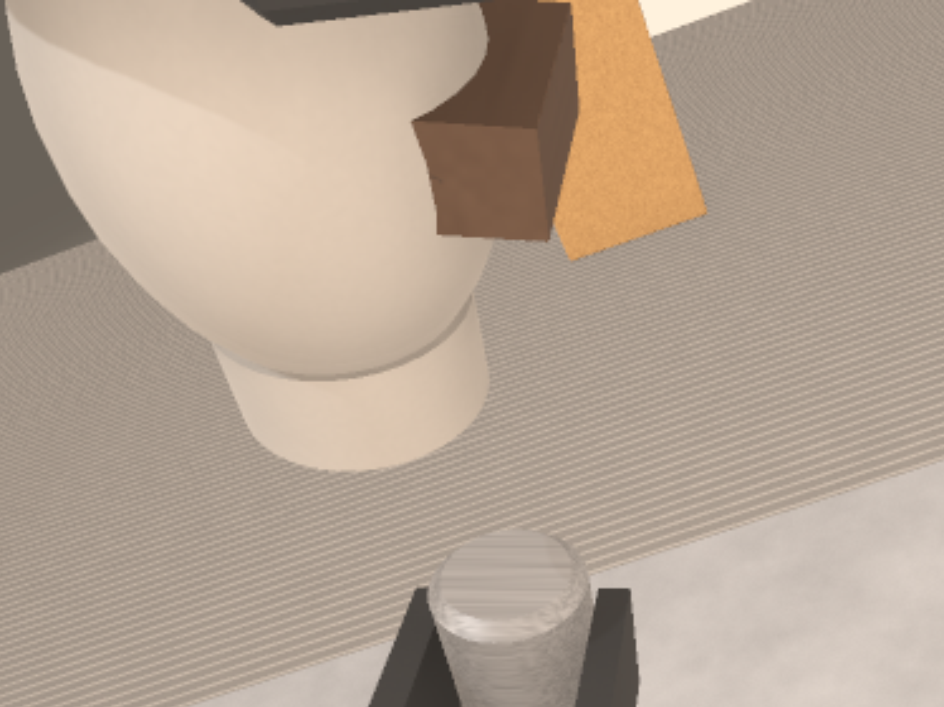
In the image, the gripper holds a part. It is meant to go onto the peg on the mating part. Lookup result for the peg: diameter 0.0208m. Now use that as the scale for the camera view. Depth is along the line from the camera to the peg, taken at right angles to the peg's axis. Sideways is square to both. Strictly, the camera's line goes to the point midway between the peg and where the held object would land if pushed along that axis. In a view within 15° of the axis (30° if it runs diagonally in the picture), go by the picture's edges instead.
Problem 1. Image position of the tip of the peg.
(506, 572)

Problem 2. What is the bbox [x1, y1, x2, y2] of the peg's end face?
[440, 529, 571, 620]

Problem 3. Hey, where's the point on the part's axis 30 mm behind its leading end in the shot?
(285, 111)

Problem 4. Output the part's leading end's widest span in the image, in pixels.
247 px

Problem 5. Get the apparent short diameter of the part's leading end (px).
154 px

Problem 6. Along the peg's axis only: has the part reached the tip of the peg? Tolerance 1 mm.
No

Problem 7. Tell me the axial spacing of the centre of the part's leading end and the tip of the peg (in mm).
31.2 mm

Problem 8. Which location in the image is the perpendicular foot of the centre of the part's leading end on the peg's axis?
(456, 368)

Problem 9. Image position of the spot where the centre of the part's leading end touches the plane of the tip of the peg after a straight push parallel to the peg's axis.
(434, 594)

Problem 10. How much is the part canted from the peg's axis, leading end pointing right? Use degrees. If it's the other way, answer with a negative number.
-1

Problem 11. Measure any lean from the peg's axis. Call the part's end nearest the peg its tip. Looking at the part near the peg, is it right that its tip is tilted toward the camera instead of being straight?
No

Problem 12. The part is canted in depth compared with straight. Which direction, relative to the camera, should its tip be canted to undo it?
Toward the camera

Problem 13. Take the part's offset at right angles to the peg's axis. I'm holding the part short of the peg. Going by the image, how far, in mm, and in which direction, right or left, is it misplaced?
9.2 mm, left
